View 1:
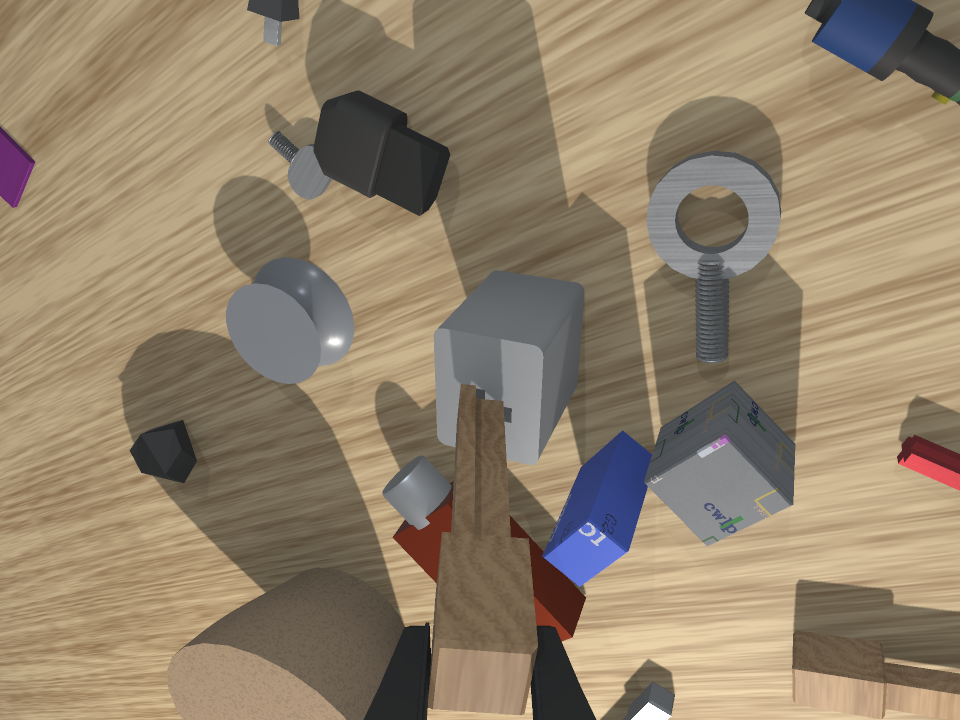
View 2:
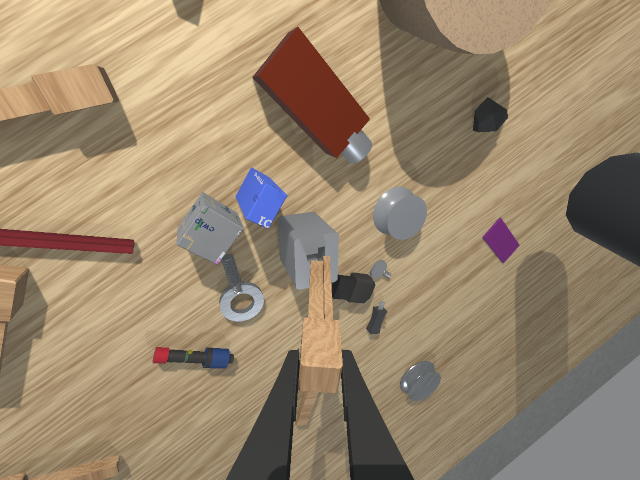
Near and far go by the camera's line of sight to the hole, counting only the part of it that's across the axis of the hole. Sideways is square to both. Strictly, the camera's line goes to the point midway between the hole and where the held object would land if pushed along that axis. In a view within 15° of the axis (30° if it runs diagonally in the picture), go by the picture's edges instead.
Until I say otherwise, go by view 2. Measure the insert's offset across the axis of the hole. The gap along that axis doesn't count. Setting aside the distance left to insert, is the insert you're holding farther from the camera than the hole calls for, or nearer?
Farther
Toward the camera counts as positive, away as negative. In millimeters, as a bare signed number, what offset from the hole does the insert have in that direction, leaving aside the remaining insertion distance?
-4
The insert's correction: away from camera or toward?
Toward the camera.
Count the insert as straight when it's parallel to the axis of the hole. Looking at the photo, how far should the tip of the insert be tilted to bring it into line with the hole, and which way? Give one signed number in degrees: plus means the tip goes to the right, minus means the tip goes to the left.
-19°
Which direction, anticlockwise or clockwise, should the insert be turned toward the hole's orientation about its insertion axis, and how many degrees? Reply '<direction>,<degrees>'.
anticlockwise,5
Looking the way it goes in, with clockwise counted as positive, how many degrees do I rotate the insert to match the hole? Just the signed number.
-5
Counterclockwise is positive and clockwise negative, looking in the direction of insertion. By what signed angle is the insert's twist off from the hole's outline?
-5°
